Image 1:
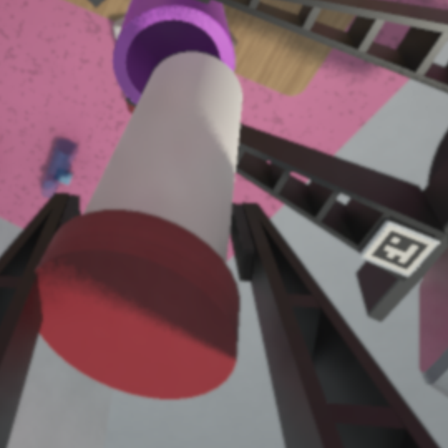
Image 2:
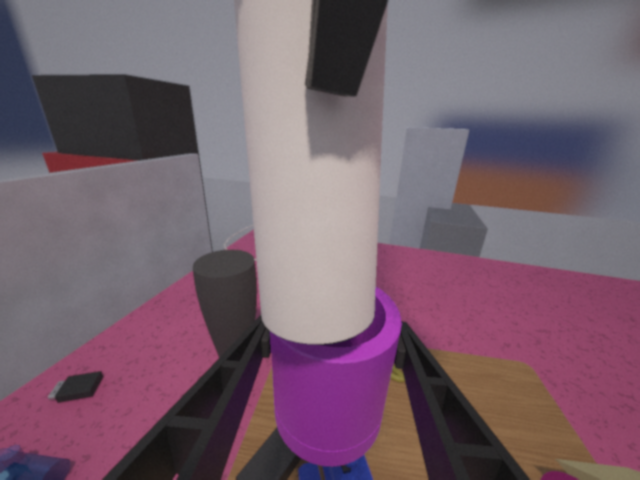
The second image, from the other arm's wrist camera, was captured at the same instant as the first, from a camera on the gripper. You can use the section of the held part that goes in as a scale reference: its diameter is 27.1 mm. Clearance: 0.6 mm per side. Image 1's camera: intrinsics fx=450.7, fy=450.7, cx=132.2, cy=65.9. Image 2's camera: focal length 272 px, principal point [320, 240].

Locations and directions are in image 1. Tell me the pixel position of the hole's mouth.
[172, 64]

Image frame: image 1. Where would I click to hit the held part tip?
[194, 93]

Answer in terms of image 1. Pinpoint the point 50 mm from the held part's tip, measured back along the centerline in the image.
[159, 216]

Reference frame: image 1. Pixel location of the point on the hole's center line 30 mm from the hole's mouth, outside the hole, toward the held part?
[169, 117]

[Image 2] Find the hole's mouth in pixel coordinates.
[334, 308]

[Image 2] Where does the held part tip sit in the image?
[318, 311]

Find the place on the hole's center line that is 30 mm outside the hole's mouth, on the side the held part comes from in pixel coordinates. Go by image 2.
[342, 205]

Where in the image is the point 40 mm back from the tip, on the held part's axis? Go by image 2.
[314, 137]

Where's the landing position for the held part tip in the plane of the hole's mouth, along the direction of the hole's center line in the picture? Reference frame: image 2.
[317, 328]

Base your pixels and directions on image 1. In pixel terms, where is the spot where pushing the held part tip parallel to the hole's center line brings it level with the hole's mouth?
[194, 84]

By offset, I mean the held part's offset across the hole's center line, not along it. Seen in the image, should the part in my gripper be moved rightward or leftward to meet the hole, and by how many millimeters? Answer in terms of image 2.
Rightward, 4.4 mm

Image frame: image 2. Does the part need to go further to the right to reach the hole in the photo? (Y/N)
Y

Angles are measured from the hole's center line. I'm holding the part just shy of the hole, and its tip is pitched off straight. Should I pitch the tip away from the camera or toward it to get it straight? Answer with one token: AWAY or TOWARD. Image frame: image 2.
AWAY

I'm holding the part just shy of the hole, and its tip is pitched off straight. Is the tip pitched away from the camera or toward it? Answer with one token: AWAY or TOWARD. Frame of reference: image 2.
TOWARD

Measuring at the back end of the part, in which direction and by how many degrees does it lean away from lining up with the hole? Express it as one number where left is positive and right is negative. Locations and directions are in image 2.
+3°

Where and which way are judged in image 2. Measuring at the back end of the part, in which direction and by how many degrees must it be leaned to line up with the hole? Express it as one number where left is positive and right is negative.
-3°

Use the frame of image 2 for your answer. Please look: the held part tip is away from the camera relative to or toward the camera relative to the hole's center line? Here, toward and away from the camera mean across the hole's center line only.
toward

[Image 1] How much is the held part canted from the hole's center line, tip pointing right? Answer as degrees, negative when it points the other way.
9
